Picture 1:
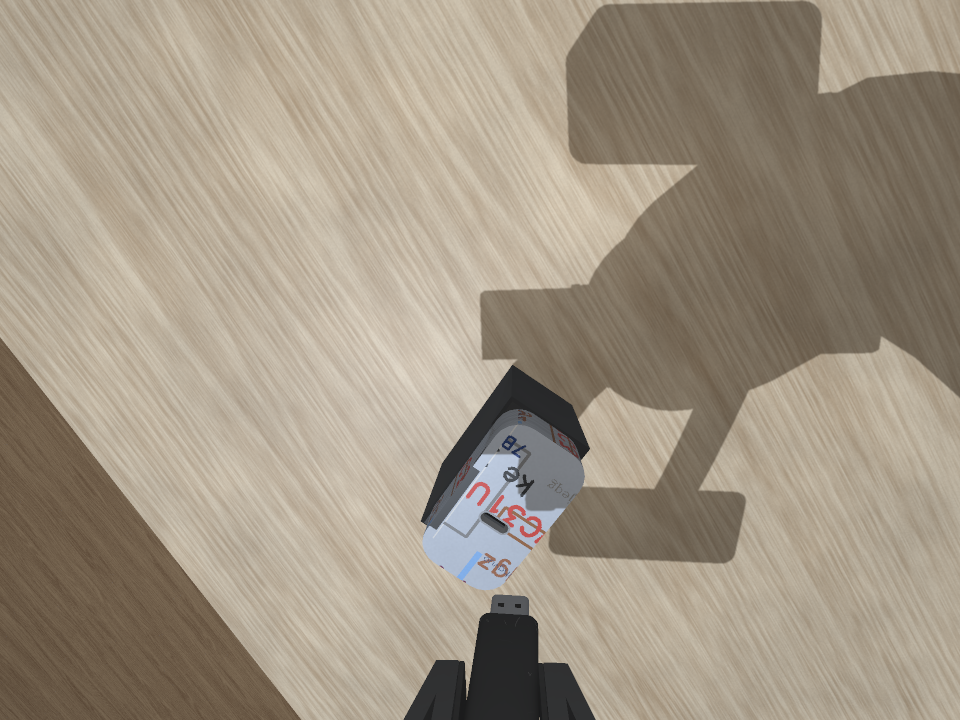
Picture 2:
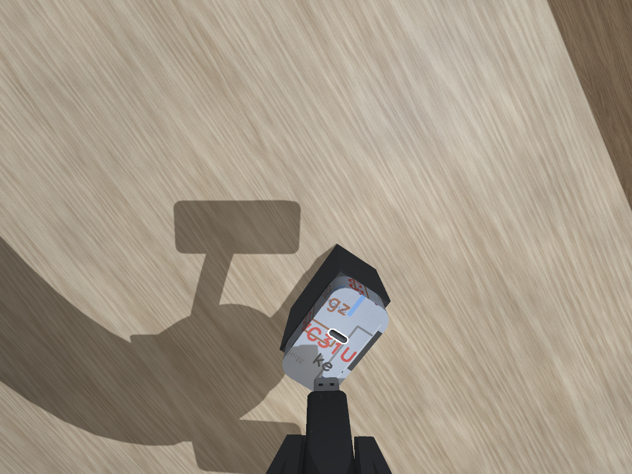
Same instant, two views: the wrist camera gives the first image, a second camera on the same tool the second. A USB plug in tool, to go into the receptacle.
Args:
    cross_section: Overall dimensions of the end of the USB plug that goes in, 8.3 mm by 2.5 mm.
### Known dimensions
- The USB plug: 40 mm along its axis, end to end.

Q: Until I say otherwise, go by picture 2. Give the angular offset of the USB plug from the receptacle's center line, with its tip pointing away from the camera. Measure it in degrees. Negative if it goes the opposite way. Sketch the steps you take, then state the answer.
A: If it were straight, the USB plug would be seen about 41° from end-on
It's seen about 42° from end-on
Its tail end leans 42 - 41 = 1° farther from the camera, so its tip points closer to the camera
Answer: -1
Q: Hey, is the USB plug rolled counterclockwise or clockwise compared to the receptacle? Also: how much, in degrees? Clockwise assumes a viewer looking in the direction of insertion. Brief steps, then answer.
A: Across its tip, its midline runs from (314, 380) to (338, 379)
Matched to the receptacle, that would run from (316, 374) to (336, 385)
So it's rolled about 36° counterclockwise
Answer: Counterclockwise, 36°
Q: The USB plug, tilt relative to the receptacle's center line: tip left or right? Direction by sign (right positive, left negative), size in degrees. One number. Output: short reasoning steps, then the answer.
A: Tip at (326, 380)
20 mm back along its center line: (328, 436)
If it were straight, that would be at (325, 435)
The difference has a component of 3.1 px right
At about 3.75 px/mm, that's 3.1 / 3.75 = 0.8 mm
Its tail end leans asin(0.8 / 20) = 2° that way, so its tip points left
Answer: -2
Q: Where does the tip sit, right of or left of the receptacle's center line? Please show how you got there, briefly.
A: Tip at (326, 380), receptacle at (338, 336)
Gap along the axis ≈ 27.1 mm
Pushed straight in, it lands at (326, 333)
Its miss has a component of 11.3 px left
Scale that way ≈ 2.33 px/mm
Offset = 11.3 / 2.33 = 4.8 mm
Answer: Left
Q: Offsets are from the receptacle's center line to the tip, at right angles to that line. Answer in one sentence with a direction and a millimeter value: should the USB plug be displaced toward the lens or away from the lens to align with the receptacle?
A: It should be displaced 1.2 mm away from the lens.
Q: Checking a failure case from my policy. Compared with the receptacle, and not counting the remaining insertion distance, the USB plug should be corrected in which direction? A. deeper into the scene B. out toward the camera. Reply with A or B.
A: A
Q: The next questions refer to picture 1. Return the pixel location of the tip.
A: (510, 599)
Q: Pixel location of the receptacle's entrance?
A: (494, 522)
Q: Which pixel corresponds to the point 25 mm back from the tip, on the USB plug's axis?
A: (502, 709)
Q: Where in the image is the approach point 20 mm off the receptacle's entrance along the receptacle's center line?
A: (490, 571)
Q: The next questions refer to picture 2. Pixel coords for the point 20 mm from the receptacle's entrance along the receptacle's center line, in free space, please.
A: (339, 368)
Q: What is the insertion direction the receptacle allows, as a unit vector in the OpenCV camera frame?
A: [0.05, -0.22, 0.97]
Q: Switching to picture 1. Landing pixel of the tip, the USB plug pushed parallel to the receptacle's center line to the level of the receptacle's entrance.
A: (511, 527)
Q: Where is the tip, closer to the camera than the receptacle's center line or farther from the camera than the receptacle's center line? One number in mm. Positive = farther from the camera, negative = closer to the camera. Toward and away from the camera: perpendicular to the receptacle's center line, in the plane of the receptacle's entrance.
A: 0.9
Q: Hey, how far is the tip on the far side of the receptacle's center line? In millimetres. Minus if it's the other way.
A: 0.9
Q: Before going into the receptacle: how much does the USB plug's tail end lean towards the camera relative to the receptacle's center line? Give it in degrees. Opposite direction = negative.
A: 2
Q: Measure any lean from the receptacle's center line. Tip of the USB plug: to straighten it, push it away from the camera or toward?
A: Toward
